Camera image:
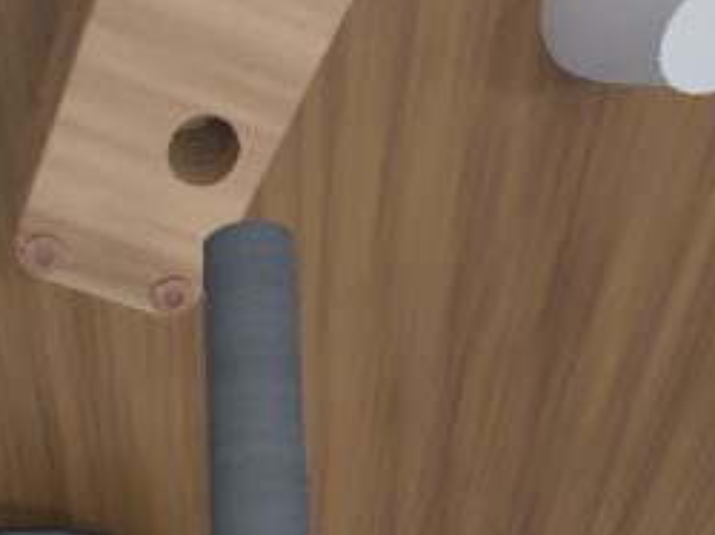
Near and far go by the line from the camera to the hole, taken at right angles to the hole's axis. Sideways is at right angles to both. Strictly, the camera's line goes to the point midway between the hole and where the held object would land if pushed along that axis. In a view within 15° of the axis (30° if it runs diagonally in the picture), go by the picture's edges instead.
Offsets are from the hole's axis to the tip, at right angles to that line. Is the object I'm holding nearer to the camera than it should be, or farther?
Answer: It's nearer than it should be.

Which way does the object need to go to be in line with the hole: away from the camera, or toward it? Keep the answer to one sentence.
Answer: It needs to go away from the camera.

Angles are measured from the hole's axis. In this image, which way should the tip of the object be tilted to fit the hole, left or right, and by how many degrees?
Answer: Left, 13 degrees

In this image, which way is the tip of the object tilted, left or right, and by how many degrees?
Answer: Right, 13 degrees

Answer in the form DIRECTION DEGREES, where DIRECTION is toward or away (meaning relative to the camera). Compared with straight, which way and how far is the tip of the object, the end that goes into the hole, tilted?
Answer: toward 30

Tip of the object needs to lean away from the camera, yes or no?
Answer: Yes

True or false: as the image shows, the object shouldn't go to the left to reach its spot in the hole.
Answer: False

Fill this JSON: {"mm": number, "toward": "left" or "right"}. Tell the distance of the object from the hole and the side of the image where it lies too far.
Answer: {"mm": 2, "toward": "right"}

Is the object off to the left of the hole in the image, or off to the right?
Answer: It's off to the right.
